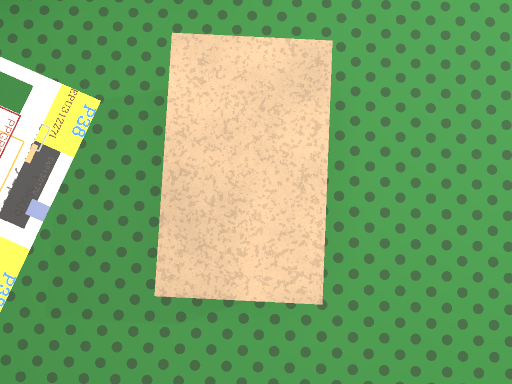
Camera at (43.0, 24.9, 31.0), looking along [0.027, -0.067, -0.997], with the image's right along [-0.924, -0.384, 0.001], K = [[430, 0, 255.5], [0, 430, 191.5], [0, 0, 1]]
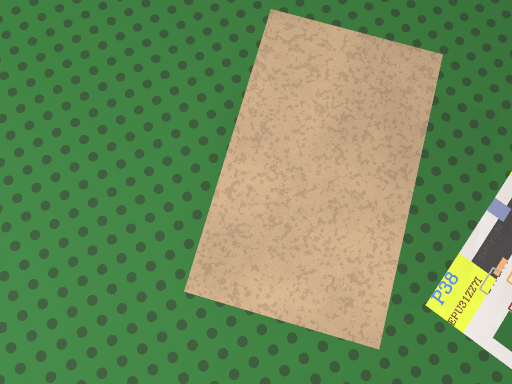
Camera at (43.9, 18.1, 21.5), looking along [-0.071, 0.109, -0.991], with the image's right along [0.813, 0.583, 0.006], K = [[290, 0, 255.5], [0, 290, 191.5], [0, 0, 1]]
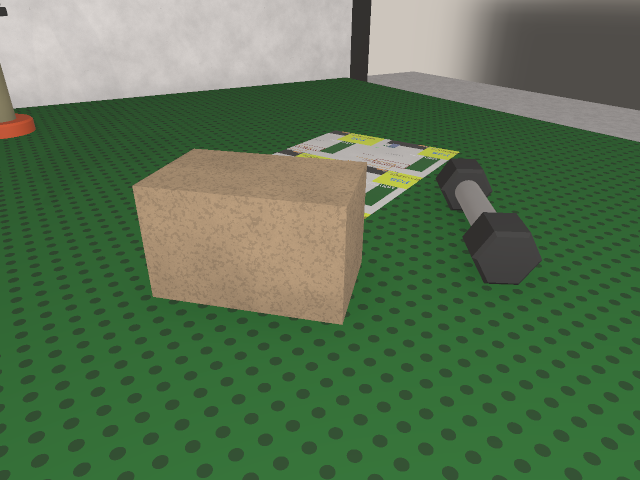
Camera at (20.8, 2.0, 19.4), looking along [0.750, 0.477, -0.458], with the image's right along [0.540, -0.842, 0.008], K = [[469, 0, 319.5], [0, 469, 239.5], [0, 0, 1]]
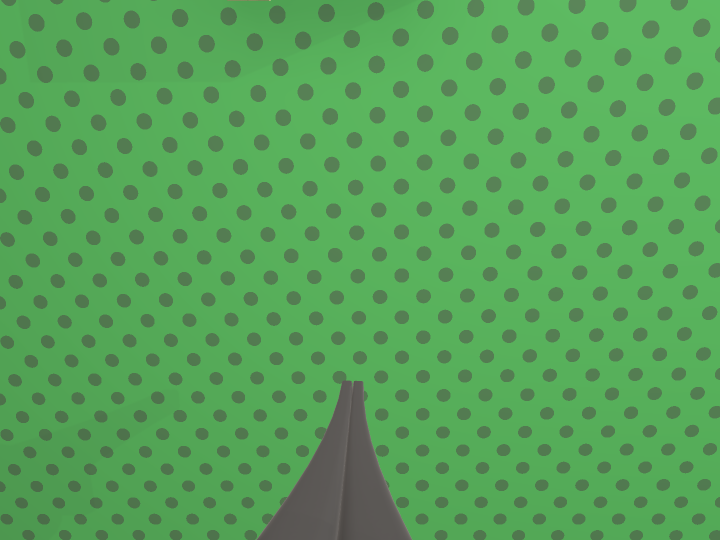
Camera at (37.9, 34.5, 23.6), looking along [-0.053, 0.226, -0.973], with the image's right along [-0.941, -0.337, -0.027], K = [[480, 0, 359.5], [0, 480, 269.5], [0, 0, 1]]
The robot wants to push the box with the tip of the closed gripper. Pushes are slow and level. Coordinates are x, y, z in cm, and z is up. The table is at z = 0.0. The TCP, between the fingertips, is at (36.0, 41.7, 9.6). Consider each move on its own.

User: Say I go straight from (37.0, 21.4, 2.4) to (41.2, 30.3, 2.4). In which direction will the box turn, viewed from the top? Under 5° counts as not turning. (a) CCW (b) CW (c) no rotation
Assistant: b

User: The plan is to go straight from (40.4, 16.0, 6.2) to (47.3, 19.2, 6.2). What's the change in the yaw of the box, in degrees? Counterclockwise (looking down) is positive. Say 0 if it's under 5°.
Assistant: 33

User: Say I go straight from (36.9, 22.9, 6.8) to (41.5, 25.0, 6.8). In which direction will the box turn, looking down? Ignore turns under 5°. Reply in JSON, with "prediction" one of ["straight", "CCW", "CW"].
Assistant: {"prediction": "CW"}

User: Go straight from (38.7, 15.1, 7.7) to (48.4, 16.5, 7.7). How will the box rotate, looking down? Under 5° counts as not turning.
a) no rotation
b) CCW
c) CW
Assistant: b

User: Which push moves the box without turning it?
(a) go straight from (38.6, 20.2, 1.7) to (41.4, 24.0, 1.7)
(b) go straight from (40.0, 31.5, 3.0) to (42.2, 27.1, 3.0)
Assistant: (b)

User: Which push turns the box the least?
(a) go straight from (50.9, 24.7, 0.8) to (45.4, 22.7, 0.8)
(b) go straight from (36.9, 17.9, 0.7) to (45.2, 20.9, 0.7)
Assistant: (a)

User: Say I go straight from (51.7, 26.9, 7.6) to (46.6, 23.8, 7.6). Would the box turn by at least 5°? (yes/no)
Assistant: no

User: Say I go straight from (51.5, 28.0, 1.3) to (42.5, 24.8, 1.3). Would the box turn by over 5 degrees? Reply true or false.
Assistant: true

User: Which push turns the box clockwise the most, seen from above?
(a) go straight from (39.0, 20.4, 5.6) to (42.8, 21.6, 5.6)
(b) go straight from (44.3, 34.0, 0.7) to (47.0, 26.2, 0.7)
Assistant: (b)
